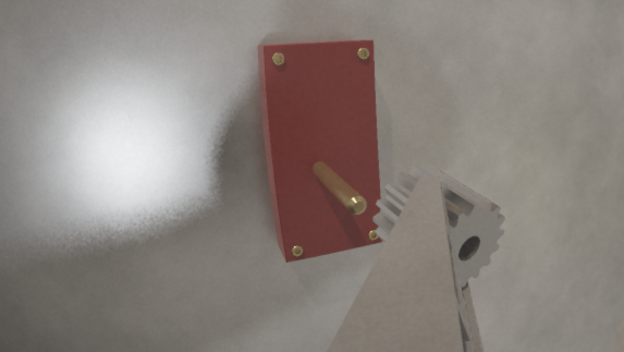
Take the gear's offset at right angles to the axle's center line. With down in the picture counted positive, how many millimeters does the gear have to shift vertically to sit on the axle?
7 mm
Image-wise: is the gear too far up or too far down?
Too far up
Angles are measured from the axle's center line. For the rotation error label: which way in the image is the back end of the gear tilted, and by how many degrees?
Right, 11°
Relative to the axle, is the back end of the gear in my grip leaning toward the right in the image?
Yes
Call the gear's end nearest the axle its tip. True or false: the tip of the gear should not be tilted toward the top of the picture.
True
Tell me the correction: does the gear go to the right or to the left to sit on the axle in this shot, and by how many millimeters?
To the left, 7 millimeters
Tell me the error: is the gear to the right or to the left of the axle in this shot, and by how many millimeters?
To the right, 7 millimeters
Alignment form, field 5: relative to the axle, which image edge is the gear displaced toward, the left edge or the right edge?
Right edge
